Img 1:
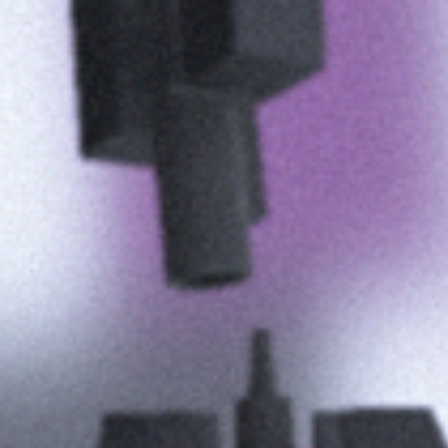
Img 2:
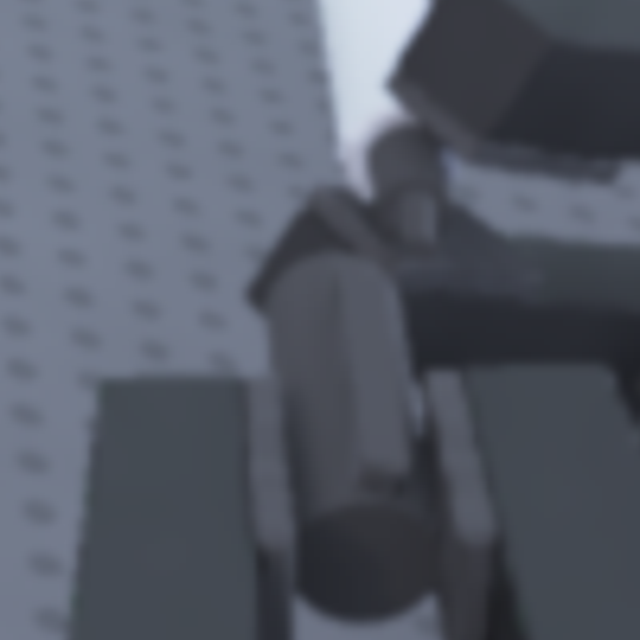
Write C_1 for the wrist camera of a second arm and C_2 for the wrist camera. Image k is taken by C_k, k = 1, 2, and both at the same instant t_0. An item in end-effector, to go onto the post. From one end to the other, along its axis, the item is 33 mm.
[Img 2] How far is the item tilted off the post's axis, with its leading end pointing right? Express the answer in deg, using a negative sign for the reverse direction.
0

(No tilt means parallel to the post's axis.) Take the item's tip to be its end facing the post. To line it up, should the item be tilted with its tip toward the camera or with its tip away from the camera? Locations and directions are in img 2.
Tilt it 5° with its tip away from the camera.

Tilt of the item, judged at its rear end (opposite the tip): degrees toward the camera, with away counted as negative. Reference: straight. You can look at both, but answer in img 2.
-5°

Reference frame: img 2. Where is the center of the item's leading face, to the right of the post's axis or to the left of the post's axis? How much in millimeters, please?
7.4 mm left
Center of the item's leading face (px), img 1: (209, 281)
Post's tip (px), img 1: (260, 330)
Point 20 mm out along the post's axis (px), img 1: (254, 152)
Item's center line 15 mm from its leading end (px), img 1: (196, 151)
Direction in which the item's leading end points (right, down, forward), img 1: [0.07, 0.99, -0.16]
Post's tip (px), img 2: (421, 249)
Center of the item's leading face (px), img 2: (331, 308)
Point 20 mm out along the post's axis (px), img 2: (444, 362)
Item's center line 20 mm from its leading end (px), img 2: (349, 452)
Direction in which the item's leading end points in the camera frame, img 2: [0.12, -0.56, 0.82]
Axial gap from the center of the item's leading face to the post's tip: 7.3 mm
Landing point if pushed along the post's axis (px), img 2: (326, 268)
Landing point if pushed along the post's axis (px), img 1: (211, 345)
